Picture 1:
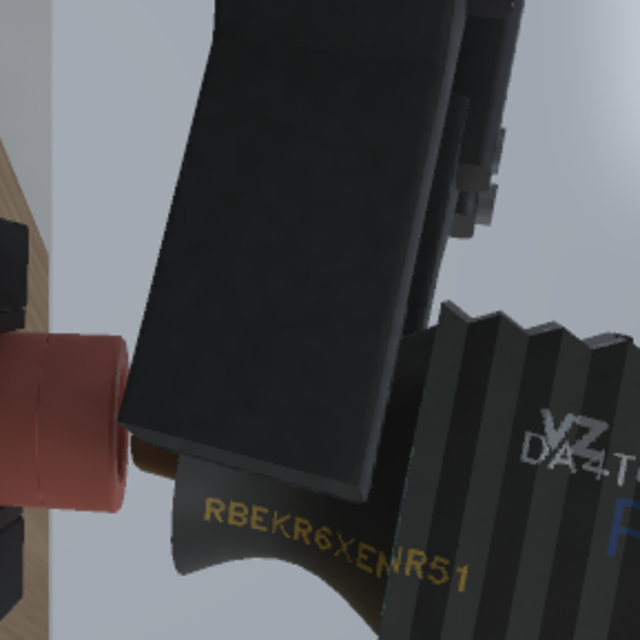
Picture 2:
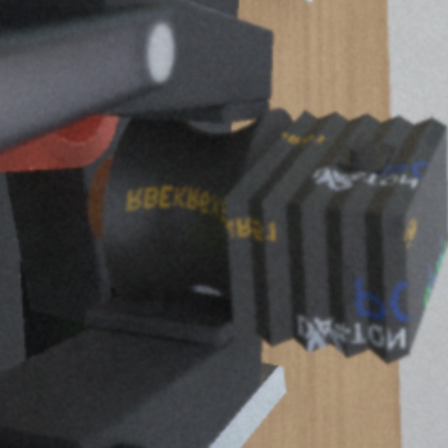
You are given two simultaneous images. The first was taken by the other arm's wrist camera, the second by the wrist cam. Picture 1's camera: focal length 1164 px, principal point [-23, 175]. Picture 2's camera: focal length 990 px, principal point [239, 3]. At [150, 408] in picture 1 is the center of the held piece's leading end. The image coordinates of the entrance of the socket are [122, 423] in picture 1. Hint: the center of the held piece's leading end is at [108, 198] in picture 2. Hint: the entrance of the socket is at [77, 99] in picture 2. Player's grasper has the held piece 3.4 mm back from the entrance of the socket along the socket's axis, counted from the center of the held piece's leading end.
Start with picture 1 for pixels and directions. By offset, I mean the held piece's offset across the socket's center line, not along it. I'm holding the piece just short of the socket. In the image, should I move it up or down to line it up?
down
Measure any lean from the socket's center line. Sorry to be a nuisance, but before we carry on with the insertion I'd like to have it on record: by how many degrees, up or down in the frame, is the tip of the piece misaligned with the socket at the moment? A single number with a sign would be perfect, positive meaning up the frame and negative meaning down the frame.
+12°
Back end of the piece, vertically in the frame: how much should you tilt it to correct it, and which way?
12°, up
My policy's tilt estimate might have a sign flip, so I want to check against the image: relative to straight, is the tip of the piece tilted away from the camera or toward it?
The tip is tilted away from the camera.
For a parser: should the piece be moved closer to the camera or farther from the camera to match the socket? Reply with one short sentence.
It should be moved farther from the camera.
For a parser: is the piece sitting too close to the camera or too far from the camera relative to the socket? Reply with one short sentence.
It is too close to the camera.
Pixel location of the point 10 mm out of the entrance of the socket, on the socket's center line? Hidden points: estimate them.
[234, 429]
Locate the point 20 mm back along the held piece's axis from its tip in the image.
[407, 476]
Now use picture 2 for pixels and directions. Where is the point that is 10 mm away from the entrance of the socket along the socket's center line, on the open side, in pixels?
[142, 92]
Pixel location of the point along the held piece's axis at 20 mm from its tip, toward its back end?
[270, 214]
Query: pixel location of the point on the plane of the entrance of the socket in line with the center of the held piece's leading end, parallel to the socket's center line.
[86, 199]
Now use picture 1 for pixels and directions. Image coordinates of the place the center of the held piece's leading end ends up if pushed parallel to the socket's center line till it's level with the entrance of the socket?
[109, 406]
